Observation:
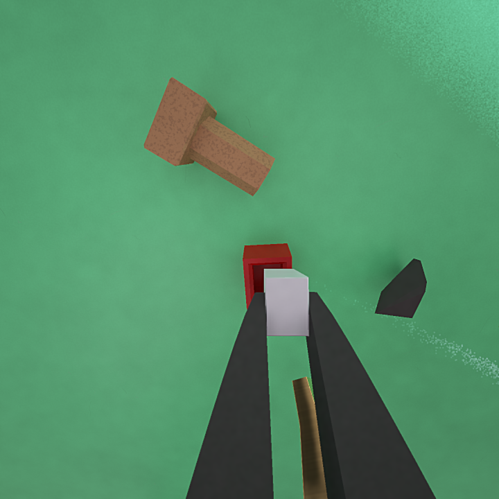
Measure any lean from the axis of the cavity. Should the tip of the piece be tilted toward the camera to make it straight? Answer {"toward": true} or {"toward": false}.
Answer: {"toward": true}
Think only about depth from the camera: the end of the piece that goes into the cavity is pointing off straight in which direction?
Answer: Away from the camera
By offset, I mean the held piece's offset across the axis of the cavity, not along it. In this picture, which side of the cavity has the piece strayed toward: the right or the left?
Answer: It has strayed toward the right.
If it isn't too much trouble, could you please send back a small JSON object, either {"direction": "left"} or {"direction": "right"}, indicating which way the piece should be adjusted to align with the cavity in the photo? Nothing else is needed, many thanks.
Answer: {"direction": "left"}
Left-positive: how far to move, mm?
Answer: 5 mm
